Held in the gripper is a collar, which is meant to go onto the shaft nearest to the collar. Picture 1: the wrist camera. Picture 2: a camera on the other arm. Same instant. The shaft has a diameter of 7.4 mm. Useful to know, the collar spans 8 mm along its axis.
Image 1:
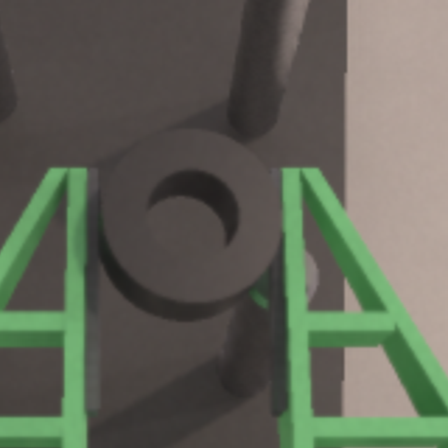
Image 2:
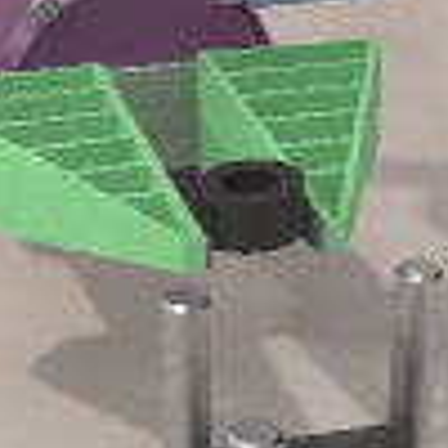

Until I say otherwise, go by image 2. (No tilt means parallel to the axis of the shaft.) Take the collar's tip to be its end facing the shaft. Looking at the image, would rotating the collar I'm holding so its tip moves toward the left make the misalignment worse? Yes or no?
No

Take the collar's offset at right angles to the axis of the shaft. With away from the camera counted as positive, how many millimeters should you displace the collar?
-2.4 mm

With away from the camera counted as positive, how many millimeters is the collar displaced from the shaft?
2.4 mm

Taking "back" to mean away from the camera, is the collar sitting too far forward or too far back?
too far back

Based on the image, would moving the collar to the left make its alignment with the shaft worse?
No

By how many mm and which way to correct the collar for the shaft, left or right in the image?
9.9 mm left

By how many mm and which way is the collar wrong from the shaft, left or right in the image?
9.9 mm right
